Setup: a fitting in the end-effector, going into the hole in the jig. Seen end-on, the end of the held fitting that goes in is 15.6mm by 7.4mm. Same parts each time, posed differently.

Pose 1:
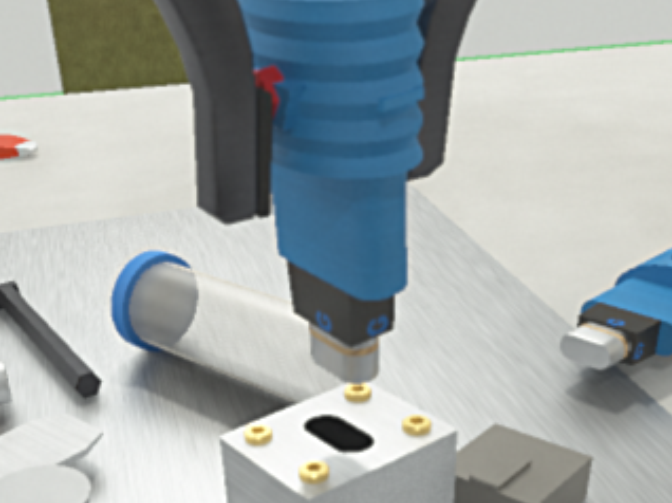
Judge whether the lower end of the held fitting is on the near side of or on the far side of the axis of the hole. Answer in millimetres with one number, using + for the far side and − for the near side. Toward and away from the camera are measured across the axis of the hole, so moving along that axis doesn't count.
-1.7
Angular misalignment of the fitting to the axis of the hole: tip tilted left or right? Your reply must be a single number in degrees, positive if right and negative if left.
1.8
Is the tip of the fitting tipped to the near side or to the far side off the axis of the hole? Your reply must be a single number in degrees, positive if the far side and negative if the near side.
3.9
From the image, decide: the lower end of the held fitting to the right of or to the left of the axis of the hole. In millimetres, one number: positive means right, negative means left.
1.5
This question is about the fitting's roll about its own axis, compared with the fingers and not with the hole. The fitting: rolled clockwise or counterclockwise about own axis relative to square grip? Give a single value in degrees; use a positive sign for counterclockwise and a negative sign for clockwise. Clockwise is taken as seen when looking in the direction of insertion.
0.1
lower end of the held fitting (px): x=344, y=365
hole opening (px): x=338, y=433

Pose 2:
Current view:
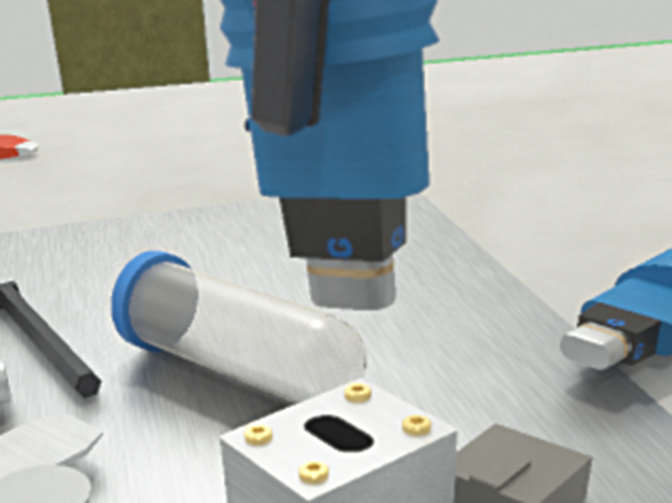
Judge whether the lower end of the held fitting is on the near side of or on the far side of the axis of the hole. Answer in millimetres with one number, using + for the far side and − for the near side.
-3.5
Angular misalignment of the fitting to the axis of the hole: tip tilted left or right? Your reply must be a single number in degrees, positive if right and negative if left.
4.8
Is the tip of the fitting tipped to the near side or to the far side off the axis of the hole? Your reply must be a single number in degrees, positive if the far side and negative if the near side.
-1.3
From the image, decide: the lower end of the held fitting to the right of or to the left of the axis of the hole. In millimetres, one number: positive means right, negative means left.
3.2
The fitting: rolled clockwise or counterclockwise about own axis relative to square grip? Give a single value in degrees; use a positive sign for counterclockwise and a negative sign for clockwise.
-0.1
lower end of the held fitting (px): x=353, y=301
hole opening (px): x=338, y=433

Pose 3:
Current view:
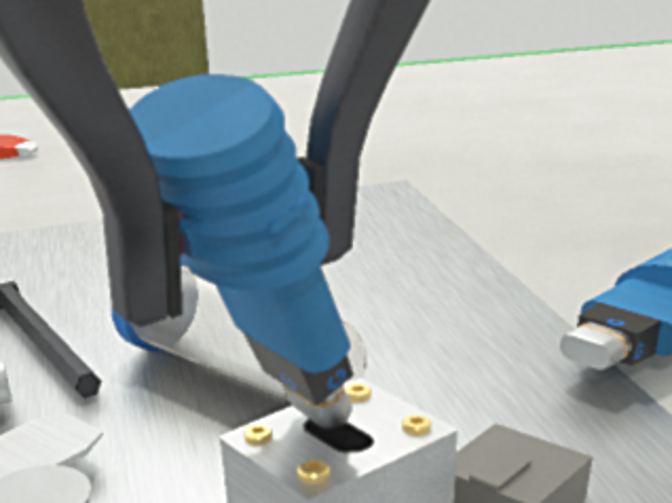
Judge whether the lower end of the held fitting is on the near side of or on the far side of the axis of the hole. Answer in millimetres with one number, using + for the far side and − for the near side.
4.1
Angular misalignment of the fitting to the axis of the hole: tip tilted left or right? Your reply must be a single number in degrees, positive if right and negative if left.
16.1
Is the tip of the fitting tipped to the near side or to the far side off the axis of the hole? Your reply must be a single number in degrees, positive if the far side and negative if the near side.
14.0
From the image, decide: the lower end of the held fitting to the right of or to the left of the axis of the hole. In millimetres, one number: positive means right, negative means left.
-2.9
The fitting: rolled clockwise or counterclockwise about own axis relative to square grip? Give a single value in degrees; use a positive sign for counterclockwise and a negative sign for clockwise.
-1.2
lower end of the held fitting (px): x=322, y=407
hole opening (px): x=338, y=433

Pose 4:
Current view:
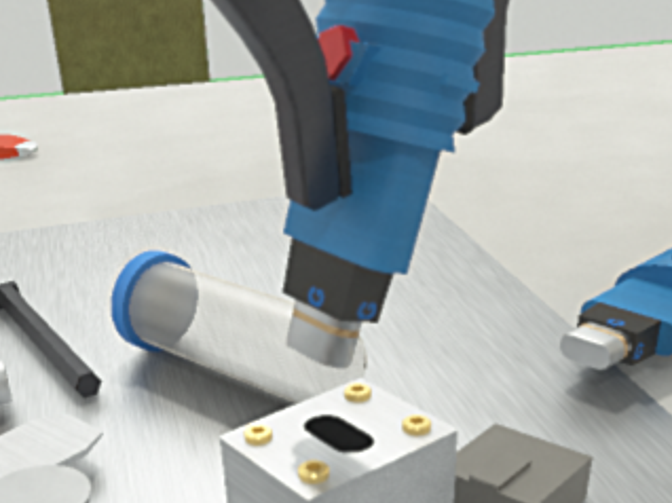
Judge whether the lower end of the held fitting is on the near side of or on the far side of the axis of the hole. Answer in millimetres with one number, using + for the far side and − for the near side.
3.7
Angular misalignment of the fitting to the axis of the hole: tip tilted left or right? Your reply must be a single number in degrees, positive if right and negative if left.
-15.5
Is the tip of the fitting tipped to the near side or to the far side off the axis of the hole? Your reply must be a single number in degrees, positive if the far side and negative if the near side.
-12.1
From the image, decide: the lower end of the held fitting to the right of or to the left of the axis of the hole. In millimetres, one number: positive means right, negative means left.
-3.5
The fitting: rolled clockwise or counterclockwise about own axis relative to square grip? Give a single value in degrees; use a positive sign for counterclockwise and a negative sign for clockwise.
0.0
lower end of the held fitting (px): x=317, y=355
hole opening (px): x=338, y=433

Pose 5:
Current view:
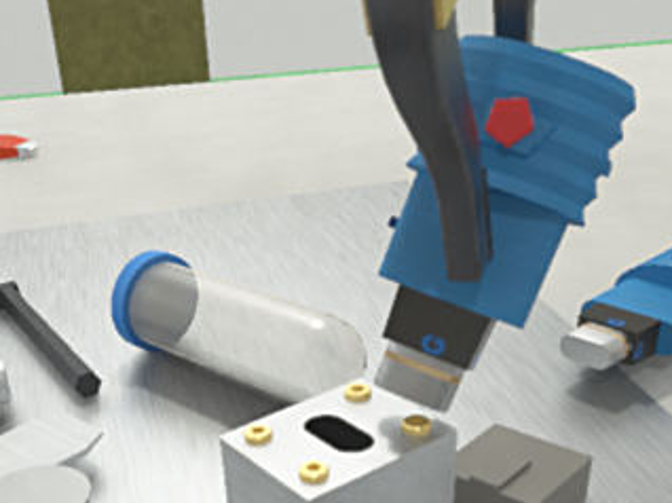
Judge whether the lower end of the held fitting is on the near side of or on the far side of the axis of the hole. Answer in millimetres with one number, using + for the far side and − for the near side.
5.2
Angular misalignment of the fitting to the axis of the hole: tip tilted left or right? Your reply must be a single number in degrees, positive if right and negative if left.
-21.6
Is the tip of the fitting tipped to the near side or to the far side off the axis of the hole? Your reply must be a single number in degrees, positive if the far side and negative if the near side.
-22.0
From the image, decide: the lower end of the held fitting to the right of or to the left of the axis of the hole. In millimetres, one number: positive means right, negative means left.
13.6
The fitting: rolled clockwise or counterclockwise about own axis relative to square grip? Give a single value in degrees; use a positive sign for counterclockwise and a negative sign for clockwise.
-11.9
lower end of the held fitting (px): x=409, y=398
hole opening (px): x=338, y=433

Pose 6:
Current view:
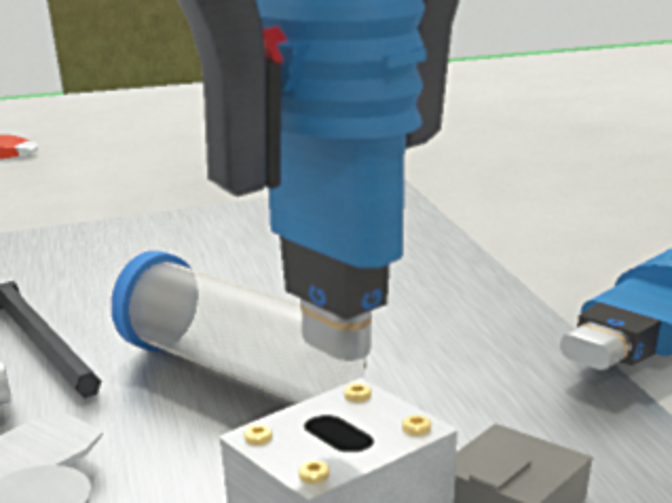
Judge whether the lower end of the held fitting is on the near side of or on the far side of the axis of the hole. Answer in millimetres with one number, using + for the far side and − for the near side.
0.0
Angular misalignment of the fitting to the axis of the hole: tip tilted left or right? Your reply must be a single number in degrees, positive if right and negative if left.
0.0
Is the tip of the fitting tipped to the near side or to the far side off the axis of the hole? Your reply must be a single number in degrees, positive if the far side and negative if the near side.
0.0
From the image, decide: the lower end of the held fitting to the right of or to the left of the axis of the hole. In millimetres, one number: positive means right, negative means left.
0.0
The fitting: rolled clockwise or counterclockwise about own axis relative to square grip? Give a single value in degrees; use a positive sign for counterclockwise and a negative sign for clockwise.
0.0
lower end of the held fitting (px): x=336, y=345
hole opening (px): x=338, y=433

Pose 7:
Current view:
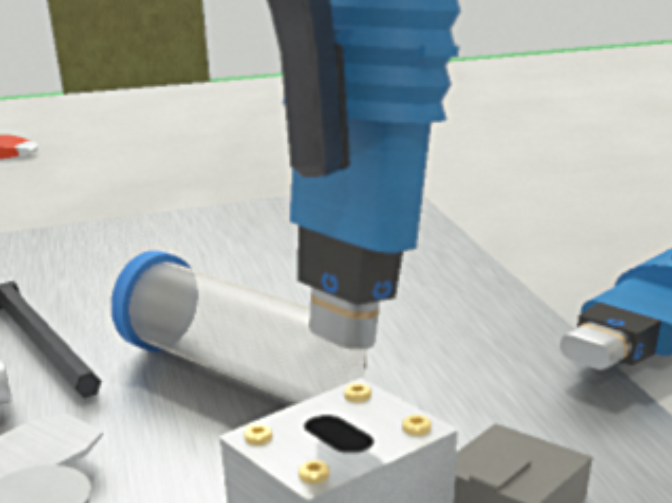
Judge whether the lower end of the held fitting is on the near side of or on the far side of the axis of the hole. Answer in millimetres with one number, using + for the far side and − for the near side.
6.1
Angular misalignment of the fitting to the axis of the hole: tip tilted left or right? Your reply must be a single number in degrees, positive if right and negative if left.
-5.9
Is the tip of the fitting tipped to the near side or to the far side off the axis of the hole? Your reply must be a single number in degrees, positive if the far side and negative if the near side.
-6.9
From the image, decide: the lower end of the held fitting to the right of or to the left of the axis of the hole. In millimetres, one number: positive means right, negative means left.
1.0
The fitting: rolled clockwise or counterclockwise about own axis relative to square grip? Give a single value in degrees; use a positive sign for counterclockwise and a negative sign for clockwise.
-26.1
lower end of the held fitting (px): x=341, y=337
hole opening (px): x=338, y=433

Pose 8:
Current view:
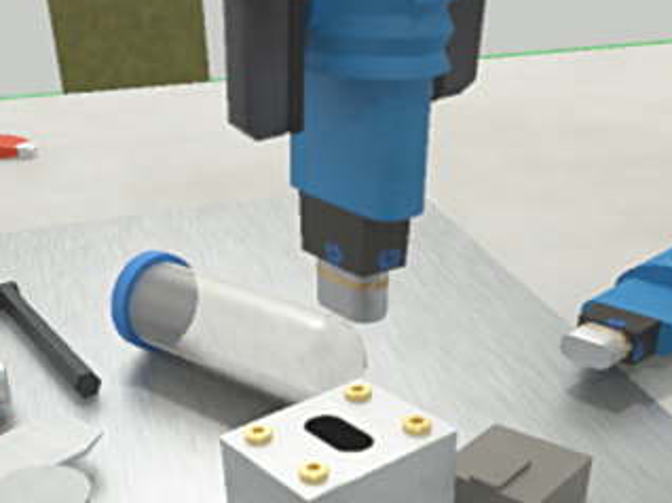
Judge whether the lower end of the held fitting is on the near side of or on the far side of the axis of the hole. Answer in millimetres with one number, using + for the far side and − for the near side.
-2.1
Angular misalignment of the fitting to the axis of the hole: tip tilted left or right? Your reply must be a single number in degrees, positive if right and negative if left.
-2.0
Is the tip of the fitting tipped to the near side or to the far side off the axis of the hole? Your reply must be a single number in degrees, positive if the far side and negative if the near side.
-1.5
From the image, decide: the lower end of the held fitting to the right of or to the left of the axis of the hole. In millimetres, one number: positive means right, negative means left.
2.8
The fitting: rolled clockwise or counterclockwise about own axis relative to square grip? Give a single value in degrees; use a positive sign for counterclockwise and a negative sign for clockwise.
0.0
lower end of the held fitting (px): x=351, y=308
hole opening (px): x=338, y=433
